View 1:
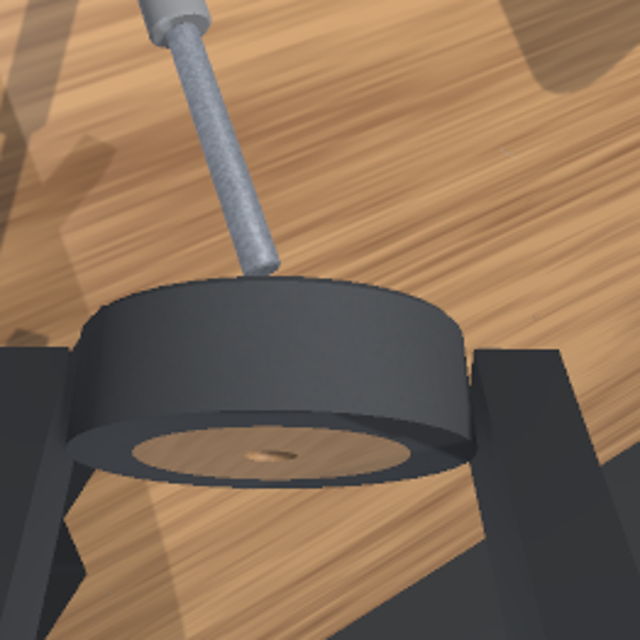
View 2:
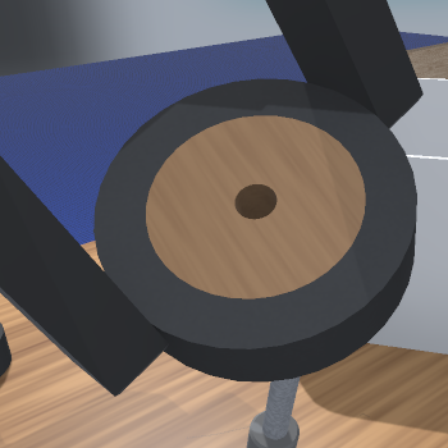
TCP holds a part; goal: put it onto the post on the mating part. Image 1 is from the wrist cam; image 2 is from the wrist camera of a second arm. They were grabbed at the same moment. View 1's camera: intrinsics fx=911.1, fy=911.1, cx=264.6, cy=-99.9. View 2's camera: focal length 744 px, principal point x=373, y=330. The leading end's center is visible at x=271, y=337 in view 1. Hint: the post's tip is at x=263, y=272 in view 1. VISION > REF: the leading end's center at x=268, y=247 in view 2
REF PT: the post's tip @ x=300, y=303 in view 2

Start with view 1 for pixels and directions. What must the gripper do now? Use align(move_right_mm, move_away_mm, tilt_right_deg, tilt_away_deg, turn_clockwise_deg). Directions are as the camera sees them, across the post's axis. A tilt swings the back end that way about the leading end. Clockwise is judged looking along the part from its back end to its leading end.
align(1.7, 7.0, 19, 3, 0)
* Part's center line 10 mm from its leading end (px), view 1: x=271, y=426
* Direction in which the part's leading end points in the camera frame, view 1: [0.01, -0.76, 0.65]
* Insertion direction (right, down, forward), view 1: [-0.33, -0.73, 0.60]
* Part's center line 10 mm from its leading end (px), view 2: x=259, y=213
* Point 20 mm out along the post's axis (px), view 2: x=318, y=218
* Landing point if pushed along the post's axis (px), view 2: x=263, y=288
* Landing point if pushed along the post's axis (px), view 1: x=246, y=262
